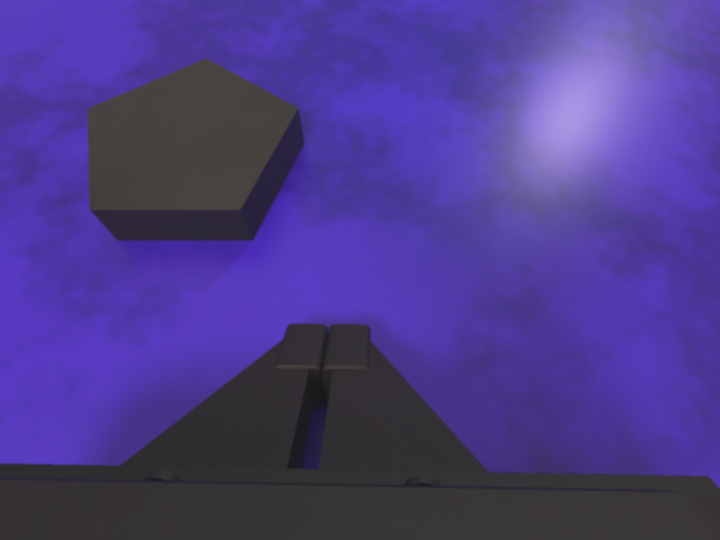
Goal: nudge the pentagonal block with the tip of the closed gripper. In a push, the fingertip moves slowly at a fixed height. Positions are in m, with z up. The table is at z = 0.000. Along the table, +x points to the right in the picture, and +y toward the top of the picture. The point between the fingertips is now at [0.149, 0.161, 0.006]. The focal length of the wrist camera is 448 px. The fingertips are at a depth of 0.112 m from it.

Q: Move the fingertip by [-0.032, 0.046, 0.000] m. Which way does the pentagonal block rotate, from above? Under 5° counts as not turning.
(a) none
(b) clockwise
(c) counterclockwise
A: a

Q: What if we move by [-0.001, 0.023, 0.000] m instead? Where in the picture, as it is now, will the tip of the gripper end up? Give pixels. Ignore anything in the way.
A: [328, 263]

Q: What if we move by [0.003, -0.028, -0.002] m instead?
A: [337, 466]

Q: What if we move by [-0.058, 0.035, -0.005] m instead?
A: [141, 238]

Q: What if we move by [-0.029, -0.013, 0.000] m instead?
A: [204, 395]
